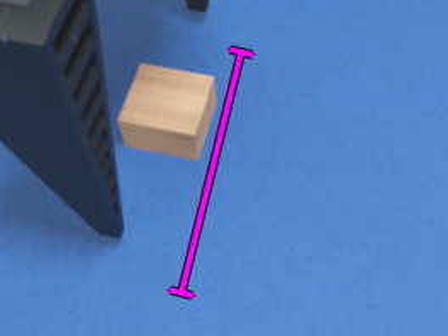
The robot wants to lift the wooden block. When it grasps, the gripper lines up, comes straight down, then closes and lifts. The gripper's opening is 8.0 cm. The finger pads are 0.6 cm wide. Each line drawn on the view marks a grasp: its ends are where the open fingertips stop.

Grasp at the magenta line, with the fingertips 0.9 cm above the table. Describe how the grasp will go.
The fingers miss it, and close on air.
